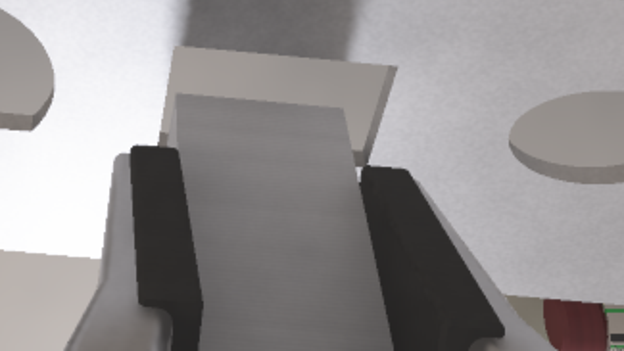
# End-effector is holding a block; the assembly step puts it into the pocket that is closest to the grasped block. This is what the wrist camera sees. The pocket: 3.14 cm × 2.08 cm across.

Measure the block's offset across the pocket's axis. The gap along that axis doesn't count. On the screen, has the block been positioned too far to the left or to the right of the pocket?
It has been positioned too far to the left.
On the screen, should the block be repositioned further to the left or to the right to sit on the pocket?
It should be repositioned further to the right.
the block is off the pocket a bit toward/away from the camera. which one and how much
away, 1 mm
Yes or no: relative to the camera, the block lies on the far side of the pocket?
Yes
